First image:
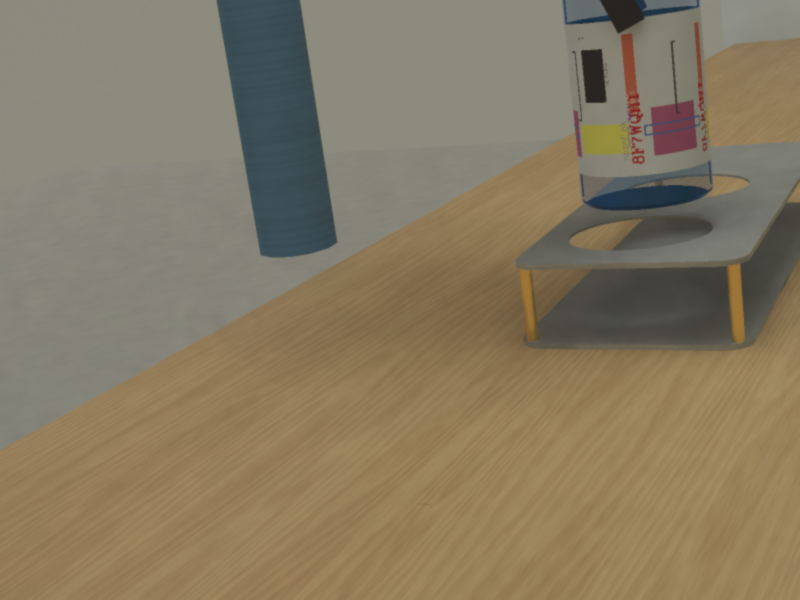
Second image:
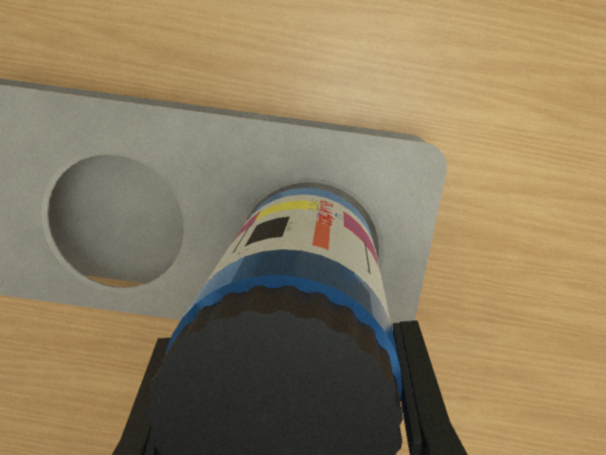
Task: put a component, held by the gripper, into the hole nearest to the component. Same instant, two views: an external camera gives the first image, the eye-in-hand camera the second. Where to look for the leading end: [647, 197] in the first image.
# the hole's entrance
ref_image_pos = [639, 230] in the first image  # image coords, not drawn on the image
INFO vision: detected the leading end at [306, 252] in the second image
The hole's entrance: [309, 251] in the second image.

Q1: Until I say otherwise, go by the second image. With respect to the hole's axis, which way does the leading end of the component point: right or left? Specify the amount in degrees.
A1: right, 1°
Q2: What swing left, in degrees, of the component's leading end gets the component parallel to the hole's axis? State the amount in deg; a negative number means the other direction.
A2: +1
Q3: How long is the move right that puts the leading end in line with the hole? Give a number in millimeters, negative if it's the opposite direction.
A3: +1.0
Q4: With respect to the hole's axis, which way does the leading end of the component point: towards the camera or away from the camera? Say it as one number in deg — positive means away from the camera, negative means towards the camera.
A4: 0
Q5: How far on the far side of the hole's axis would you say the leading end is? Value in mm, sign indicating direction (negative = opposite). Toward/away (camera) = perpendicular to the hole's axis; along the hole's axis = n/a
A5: -4.1
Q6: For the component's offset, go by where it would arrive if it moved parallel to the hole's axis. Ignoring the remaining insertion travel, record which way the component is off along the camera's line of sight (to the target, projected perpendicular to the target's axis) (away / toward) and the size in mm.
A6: Toward, 4.1 mm
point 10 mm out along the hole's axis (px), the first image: [637, 207]
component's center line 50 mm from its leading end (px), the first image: [637, 78]
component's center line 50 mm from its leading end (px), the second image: [296, 305]
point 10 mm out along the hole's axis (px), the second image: [308, 259]
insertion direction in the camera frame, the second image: [0.05, -0.28, 0.96]
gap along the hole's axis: 13.9 mm
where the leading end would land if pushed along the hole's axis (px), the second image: [307, 242]
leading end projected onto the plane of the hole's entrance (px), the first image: [649, 229]
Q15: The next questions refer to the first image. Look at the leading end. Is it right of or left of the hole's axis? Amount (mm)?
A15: right, 4.2 mm
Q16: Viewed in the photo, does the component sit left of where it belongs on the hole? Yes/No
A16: No
